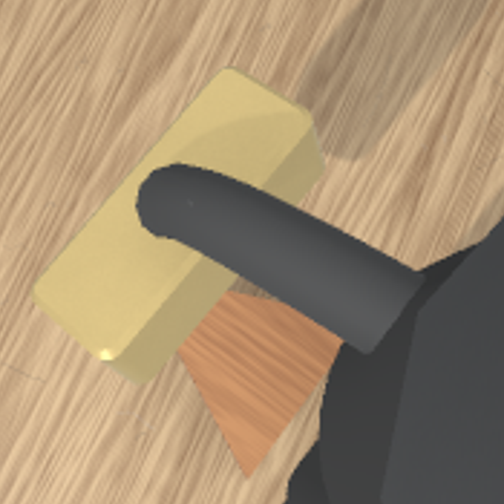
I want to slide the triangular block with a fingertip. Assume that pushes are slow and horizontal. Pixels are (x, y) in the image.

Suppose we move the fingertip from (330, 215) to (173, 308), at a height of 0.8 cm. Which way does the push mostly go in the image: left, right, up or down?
left

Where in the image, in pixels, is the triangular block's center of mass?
(244, 356)

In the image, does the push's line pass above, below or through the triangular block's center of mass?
Above it

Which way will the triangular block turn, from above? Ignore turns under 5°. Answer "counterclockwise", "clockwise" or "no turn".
counterclockwise
